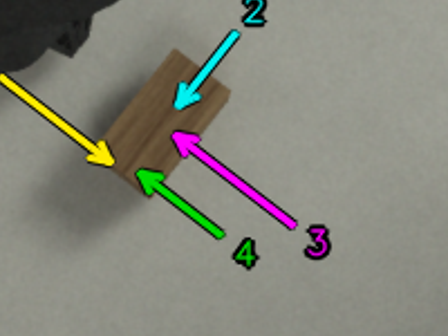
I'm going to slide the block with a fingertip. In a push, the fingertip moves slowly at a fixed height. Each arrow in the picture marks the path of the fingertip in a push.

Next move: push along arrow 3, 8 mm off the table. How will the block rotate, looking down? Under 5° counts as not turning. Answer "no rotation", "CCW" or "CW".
no rotation
